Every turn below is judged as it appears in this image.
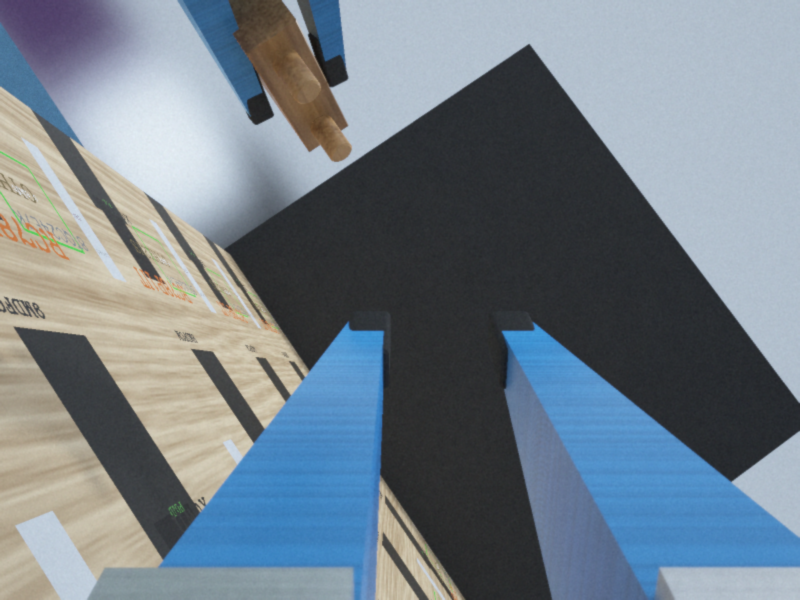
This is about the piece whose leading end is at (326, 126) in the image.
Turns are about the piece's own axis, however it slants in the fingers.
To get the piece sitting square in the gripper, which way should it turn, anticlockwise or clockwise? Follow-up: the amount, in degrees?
Clockwise, 11.6°
